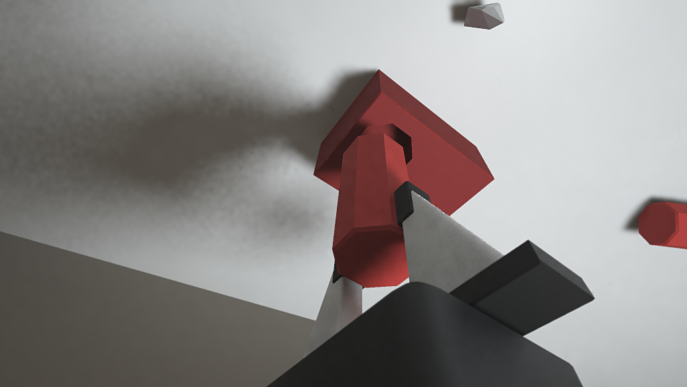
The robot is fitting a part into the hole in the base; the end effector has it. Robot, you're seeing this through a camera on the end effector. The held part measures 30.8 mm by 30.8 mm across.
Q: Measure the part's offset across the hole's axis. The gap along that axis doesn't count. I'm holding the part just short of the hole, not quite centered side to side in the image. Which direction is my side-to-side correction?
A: Rightward.

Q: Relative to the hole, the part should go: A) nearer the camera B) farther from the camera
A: B
